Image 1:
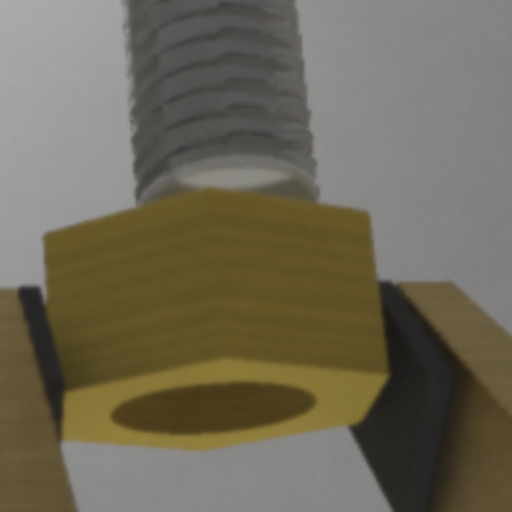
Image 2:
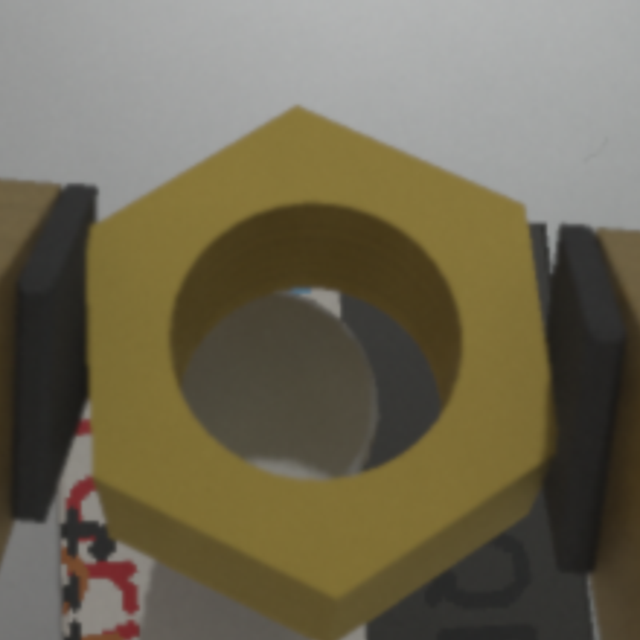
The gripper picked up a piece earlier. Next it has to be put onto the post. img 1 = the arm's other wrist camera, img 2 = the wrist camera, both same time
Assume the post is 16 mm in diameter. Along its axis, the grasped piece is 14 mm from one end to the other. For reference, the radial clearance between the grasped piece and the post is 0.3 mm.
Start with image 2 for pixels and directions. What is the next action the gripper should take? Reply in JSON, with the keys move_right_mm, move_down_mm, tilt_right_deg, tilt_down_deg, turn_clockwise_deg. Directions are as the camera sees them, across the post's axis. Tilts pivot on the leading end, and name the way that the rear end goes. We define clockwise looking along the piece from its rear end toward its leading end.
{"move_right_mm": -2.9, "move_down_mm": -1.6, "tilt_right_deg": 1, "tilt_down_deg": 8, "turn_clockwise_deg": 0}
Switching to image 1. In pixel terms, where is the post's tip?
[227, 212]
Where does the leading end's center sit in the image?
[199, 252]
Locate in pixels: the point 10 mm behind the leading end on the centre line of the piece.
[208, 367]
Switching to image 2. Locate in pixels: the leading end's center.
[309, 411]
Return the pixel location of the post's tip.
[261, 399]
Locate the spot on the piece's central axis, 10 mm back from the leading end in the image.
[313, 357]
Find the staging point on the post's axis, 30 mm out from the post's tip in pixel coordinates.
[273, 288]
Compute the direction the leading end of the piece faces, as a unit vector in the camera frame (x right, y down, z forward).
[0.03, 0.44, 0.90]
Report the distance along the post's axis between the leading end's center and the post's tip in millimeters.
5 mm
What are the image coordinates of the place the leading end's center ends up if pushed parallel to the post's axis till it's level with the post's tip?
[306, 424]
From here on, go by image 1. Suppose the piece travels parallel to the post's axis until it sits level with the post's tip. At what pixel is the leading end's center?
[195, 204]
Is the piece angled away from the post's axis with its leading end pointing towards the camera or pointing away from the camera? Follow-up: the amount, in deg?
8 degrees towards
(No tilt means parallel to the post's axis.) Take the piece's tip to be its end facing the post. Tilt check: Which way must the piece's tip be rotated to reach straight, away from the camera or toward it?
The tip must be rotated 8° away from the camera.
